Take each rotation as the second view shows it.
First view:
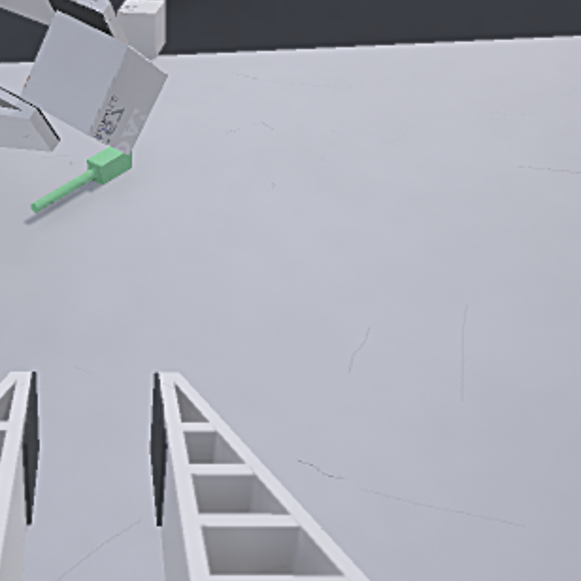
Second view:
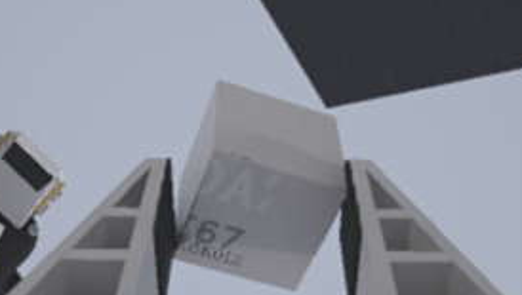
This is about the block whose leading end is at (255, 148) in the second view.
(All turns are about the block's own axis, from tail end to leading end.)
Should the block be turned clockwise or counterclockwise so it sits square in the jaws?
counterclockwise
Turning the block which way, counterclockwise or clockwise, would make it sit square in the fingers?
counterclockwise
